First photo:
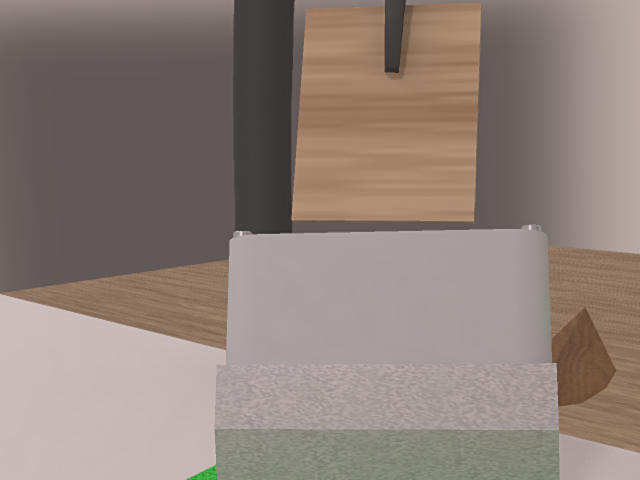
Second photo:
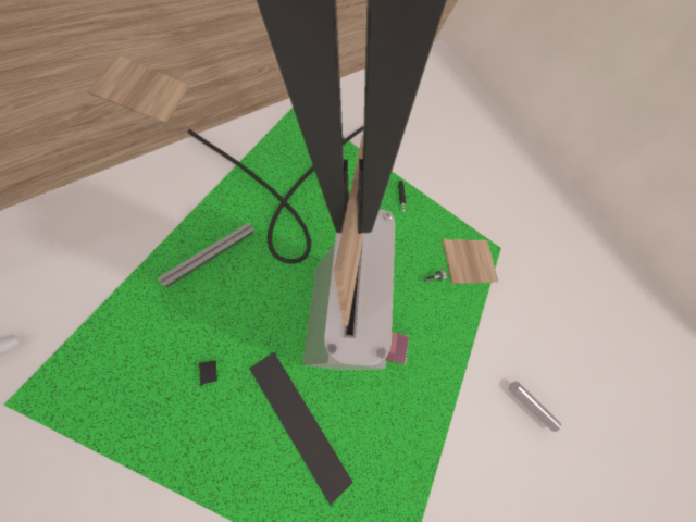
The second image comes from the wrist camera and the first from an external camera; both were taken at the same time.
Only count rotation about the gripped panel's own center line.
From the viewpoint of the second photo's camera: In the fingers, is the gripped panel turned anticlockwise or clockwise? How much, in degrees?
10 degrees clockwise

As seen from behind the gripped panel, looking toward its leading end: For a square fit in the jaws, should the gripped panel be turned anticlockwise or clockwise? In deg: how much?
10 degrees anticlockwise

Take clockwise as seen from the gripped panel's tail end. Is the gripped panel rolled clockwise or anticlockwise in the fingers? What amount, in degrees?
10 degrees clockwise
